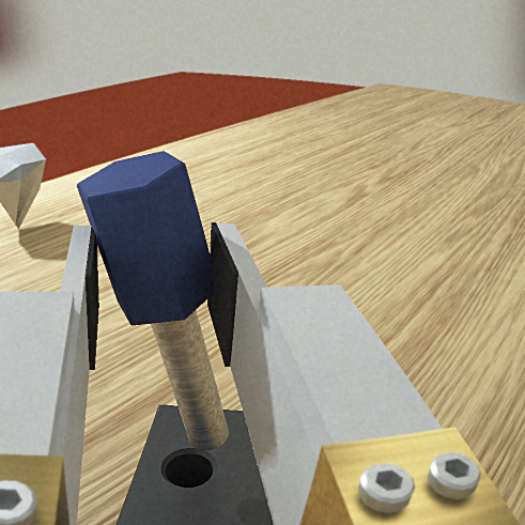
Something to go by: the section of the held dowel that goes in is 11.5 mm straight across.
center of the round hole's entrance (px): (189, 467)
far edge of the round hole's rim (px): (189, 450)
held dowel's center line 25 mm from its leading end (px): (190, 372)
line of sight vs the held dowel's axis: 45°
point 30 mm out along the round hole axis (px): (187, 389)
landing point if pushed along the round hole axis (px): (209, 464)
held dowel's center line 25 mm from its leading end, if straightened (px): (209, 367)
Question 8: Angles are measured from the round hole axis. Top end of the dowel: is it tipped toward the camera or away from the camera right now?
toward
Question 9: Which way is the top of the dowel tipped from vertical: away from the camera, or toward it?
toward
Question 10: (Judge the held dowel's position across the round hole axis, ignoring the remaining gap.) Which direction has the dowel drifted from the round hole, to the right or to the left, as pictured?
It has drifted to the right.
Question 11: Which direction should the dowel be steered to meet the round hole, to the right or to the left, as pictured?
It should be steered to the left.
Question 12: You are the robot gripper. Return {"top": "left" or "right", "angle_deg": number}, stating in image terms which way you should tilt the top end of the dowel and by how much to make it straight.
{"top": "right", "angle_deg": 12}
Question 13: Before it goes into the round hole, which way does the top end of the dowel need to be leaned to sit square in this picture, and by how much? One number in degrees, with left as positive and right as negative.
-12°
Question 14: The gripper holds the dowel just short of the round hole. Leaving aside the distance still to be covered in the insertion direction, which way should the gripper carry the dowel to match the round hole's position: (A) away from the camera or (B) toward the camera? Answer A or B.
B
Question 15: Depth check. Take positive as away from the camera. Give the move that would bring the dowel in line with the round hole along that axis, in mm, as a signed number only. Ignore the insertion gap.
-0.8
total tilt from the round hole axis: 12°
